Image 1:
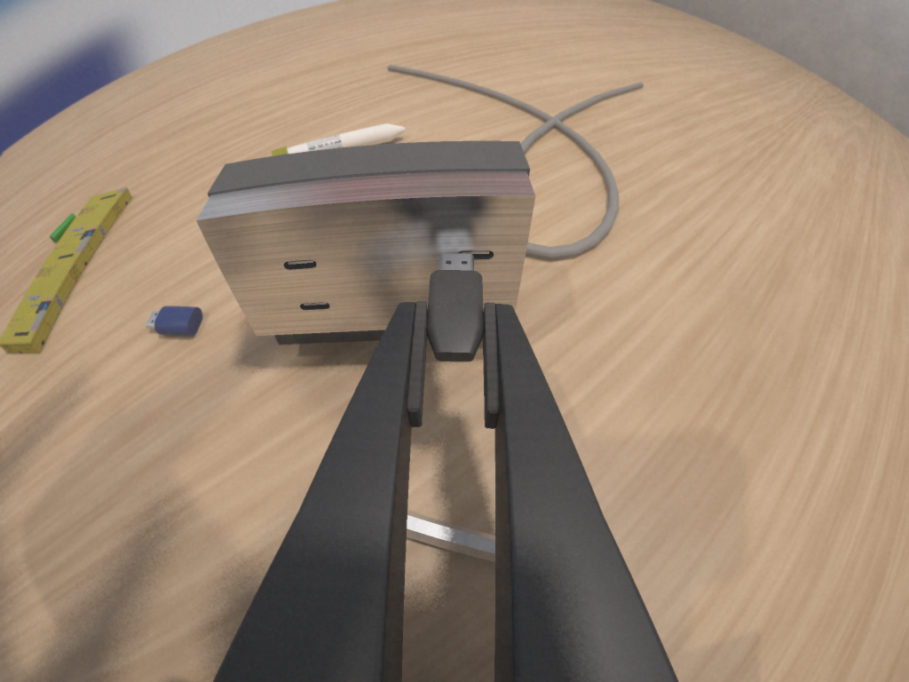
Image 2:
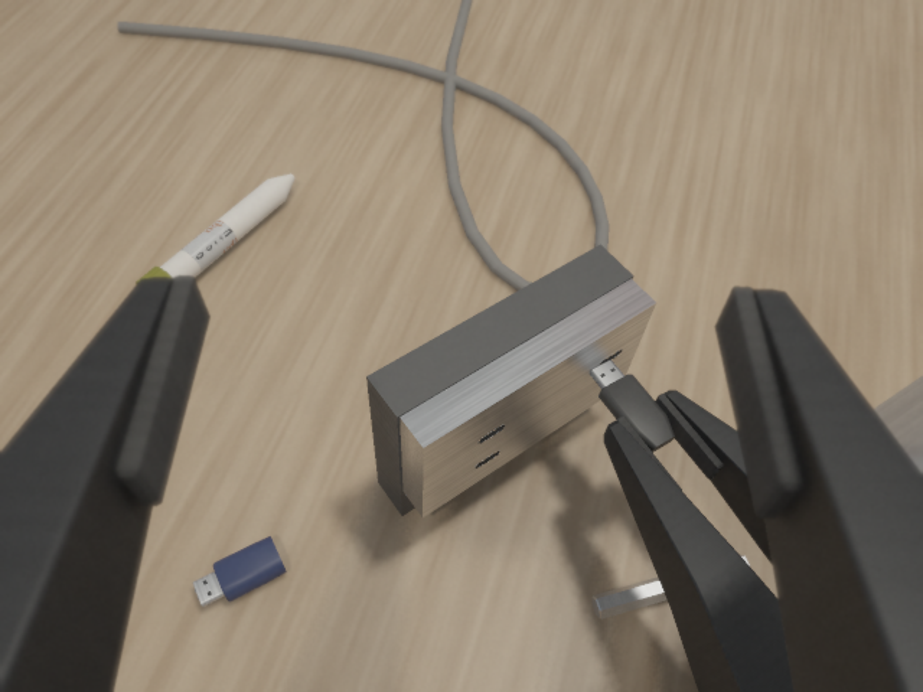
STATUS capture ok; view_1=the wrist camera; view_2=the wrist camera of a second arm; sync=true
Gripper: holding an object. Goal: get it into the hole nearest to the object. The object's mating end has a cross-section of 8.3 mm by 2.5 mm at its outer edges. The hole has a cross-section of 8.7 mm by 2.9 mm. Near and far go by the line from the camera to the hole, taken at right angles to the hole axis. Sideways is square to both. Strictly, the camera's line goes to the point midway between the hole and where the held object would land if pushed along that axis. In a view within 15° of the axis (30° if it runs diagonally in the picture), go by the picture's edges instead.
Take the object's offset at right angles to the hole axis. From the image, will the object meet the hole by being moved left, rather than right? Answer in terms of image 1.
No
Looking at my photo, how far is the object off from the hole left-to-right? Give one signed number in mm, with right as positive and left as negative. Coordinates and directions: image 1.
-5 mm
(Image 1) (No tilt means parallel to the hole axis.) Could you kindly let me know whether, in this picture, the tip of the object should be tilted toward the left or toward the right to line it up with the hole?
The tip should be tilted toward the left.
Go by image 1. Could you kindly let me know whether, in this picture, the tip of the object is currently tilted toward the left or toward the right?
The tip is tilted toward the right.
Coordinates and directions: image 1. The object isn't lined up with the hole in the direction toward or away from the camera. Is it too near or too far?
Too near
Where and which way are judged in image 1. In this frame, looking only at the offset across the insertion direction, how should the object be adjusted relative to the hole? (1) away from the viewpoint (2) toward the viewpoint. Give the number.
1
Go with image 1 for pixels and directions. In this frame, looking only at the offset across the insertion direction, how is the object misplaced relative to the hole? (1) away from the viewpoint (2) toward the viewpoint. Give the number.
2
